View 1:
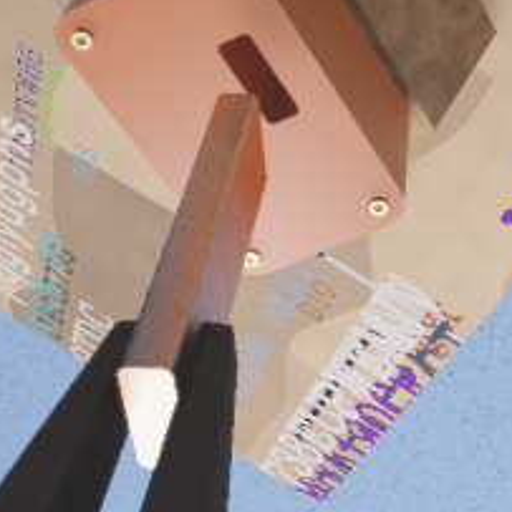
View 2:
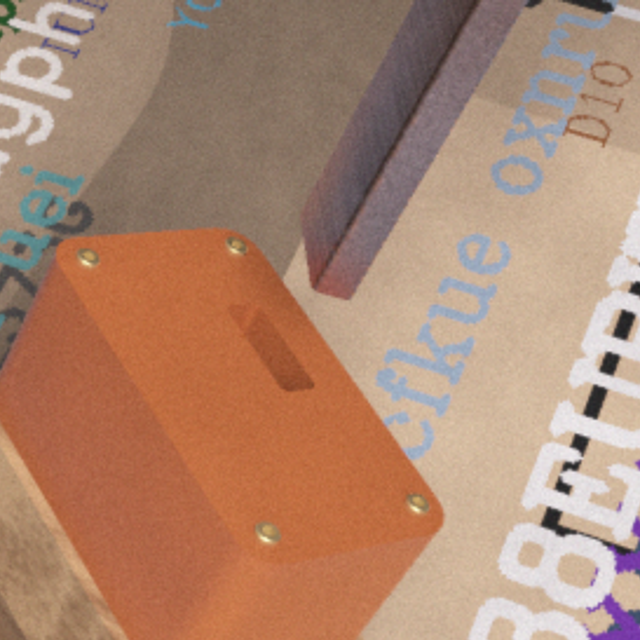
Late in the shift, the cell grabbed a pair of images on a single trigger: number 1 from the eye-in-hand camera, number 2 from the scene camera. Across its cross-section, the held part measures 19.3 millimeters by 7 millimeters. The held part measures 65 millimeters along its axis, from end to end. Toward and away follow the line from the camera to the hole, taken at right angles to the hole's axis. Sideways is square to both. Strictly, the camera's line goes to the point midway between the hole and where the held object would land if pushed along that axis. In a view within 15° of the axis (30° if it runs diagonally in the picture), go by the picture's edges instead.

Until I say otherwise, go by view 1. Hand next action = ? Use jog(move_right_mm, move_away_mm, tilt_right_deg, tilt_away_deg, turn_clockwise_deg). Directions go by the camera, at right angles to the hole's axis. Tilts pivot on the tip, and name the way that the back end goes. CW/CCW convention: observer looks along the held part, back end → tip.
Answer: jog(0.0, 0.0, 1, -2, -27)
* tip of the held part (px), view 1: (243, 139)
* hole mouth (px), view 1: (259, 80)
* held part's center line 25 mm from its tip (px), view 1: (215, 229)
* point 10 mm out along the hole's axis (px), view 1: (251, 108)
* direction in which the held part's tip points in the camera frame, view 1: [0.04, -0.62, 0.78]
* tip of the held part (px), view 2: (325, 254)
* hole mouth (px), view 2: (270, 346)
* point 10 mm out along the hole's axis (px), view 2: (296, 302)
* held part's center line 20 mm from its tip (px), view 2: (381, 155)
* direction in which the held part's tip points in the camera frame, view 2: [-0.35, 0.61, 0.71]
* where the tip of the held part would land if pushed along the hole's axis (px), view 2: (270, 346)
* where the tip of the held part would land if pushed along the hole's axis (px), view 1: (259, 80)
